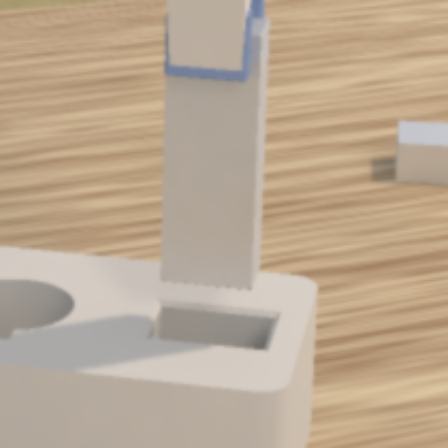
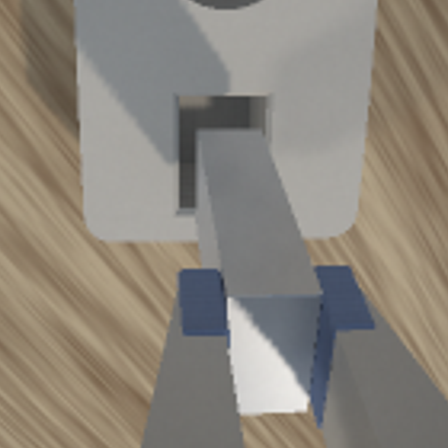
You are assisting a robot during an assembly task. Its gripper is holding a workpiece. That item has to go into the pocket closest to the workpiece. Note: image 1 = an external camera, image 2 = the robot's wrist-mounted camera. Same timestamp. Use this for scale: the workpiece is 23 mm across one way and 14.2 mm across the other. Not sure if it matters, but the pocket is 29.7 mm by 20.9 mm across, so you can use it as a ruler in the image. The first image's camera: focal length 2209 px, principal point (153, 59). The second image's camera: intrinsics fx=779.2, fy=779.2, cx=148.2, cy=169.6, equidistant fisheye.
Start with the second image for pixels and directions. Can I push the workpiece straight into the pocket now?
Yes. It's lined up and straight, so push it straight in.
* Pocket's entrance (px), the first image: (211, 324)
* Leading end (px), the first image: (210, 274)
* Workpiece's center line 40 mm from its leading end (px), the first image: (215, 125)
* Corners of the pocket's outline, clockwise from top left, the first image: (161, 301), (275, 313), (263, 347), (146, 335)
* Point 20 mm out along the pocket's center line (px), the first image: (214, 251)
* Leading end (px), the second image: (227, 176)
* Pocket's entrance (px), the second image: (222, 155)
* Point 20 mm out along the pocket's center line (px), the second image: (231, 191)
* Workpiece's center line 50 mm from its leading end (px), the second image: (256, 299)
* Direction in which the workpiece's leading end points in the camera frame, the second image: [-0.01, -0.41, 0.91]
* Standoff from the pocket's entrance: 13.8 mm
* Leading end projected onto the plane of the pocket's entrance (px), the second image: (221, 153)
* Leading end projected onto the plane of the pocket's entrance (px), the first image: (208, 324)
